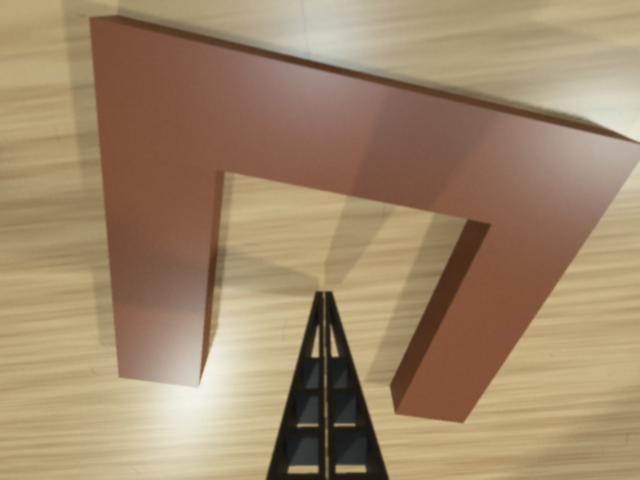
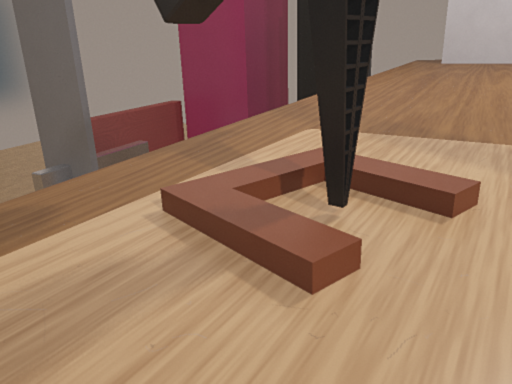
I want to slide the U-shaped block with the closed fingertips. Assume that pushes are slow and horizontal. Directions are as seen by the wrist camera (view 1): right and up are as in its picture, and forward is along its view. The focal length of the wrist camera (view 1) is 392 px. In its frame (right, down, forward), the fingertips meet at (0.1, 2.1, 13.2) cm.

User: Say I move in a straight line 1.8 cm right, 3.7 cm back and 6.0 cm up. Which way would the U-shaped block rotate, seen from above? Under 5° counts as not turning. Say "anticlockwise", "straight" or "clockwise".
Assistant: straight
